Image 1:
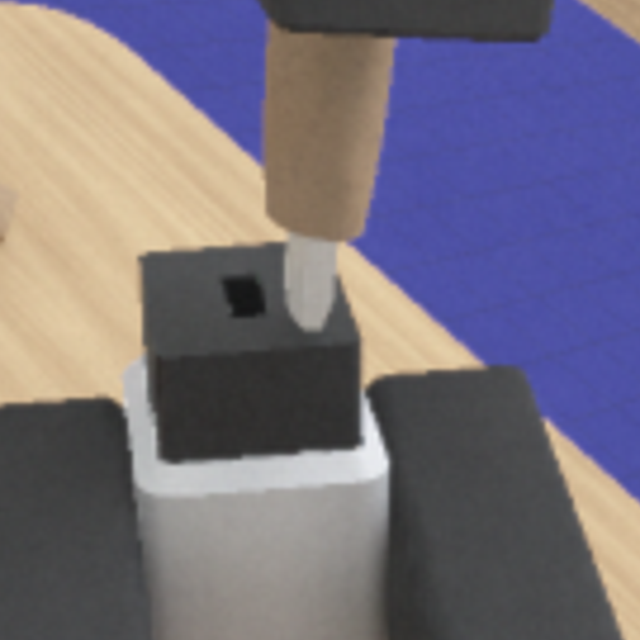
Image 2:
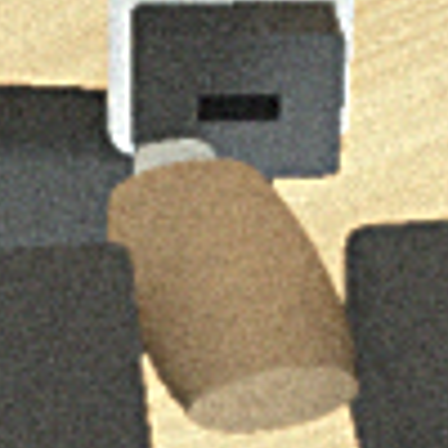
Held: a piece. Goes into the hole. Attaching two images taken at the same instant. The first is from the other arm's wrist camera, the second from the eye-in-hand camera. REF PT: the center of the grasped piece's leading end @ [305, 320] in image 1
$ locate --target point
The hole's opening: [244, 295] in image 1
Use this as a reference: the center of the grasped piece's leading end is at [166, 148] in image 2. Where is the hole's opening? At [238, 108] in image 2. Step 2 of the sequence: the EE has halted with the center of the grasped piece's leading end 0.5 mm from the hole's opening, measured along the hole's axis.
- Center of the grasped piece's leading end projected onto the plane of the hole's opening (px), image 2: [166, 145]
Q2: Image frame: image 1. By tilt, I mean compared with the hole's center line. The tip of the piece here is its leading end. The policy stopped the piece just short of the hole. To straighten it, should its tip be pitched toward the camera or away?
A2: Its tip should be pitched away from the camera.
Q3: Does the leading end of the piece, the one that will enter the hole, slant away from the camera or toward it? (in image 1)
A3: toward
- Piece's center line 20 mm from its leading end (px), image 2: [234, 306]
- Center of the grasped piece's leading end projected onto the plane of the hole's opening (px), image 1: [305, 328]
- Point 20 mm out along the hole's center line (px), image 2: [263, 233]
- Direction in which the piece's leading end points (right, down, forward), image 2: [-0.20, -0.60, 0.77]
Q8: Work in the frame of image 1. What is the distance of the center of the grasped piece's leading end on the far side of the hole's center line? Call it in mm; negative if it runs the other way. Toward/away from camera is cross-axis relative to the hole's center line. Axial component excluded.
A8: -5.0
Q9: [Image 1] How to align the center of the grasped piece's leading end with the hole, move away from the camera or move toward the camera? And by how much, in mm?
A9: Away, 5.0 mm
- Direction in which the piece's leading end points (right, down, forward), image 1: [-0.06, 0.94, 0.33]
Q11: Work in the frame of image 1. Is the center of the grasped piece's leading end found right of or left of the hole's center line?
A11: Right
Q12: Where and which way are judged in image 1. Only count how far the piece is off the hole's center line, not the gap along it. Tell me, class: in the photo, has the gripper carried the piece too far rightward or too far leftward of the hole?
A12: It has carried it too far rightward.
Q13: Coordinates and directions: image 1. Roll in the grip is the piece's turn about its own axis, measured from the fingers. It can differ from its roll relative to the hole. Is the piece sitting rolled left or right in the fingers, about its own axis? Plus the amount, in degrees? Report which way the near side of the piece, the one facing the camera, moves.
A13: 0.0°
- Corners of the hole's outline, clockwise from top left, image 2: [198, 96], [279, 94], [278, 121], [197, 122]
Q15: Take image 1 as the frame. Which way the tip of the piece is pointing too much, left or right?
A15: It points too much to the left.
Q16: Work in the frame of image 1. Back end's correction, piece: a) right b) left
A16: b
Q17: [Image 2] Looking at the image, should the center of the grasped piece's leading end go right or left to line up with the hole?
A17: Right
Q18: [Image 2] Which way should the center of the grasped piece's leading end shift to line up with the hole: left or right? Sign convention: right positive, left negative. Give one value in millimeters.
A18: 5.7
